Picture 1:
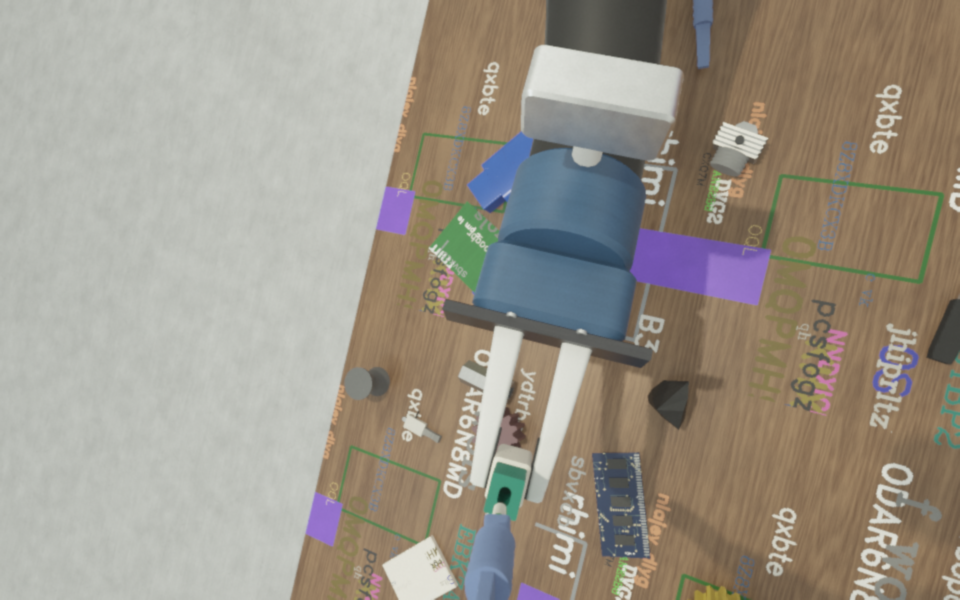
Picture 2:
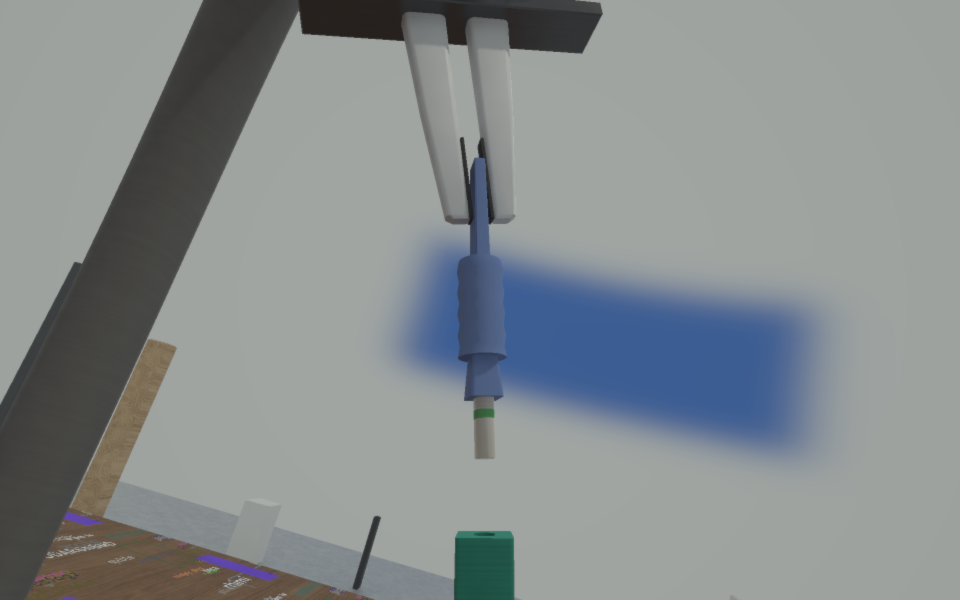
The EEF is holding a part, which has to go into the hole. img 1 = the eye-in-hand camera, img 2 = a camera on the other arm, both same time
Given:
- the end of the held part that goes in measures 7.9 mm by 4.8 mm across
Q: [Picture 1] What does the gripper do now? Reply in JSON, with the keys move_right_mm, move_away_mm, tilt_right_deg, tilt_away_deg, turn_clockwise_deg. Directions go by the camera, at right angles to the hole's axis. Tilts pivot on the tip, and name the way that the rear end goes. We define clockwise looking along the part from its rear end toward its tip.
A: {"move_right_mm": 0.0, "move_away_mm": 0.1, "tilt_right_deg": -2, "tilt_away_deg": 0, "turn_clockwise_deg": 13}
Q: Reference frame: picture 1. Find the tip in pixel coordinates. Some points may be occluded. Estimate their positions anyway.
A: (500, 513)
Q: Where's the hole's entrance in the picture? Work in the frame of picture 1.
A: (504, 496)
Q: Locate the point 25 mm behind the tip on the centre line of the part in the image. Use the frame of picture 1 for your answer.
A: (495, 541)
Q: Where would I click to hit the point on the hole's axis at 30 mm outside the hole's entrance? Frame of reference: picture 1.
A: (496, 525)
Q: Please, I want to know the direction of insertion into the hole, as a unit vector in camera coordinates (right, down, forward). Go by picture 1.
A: [0.13, 0.01, 0.99]
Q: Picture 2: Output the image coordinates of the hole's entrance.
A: (484, 534)
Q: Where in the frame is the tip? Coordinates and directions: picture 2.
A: (485, 458)
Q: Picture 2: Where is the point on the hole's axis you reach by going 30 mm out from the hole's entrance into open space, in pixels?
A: (485, 413)
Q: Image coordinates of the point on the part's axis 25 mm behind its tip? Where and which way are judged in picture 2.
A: (482, 364)
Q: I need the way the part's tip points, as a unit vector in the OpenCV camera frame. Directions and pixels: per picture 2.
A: [0.03, 0.95, -0.30]
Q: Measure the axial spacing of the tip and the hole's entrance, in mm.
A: 18
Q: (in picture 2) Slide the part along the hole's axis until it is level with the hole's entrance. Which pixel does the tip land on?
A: (484, 534)
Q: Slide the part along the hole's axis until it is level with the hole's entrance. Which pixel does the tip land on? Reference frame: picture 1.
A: (504, 496)
